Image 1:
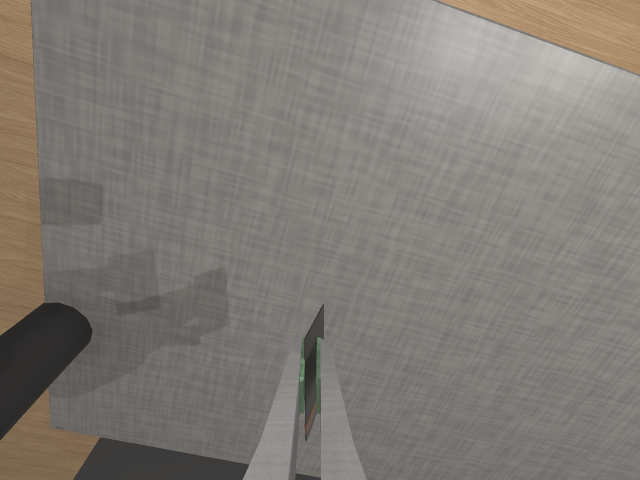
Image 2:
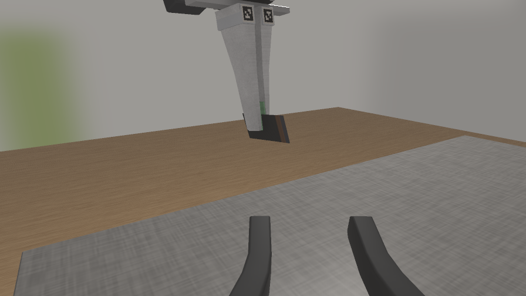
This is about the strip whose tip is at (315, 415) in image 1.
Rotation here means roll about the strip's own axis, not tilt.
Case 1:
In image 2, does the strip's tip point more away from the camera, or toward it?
Toward
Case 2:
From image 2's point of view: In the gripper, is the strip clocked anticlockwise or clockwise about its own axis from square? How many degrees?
Anticlockwise, 16°
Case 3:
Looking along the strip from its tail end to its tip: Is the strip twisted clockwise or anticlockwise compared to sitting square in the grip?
Clockwise
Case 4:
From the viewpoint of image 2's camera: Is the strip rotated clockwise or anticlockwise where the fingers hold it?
Anticlockwise
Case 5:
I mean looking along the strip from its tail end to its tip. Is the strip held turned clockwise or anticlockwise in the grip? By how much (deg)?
Clockwise, 16°
